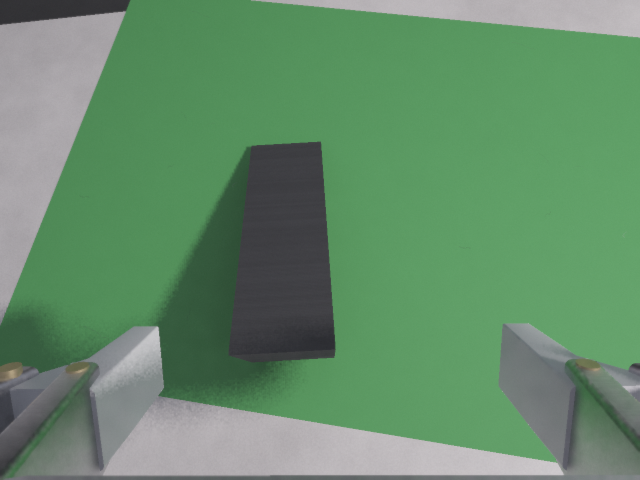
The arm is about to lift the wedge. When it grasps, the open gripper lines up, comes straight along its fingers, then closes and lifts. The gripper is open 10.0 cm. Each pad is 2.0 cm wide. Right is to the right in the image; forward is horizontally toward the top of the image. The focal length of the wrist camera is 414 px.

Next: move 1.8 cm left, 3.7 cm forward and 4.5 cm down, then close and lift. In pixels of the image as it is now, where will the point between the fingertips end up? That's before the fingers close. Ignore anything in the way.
(287, 274)

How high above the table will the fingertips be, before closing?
2.8 cm

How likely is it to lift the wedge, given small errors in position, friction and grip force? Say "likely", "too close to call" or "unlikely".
likely
